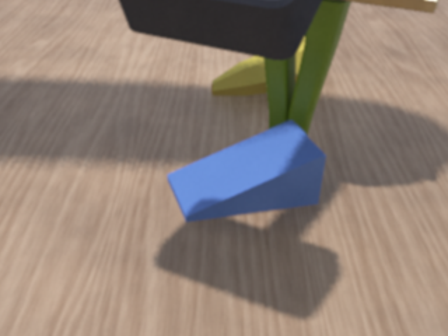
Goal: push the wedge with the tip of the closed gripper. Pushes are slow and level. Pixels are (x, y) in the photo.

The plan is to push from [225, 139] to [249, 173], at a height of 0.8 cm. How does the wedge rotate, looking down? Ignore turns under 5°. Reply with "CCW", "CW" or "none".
CCW
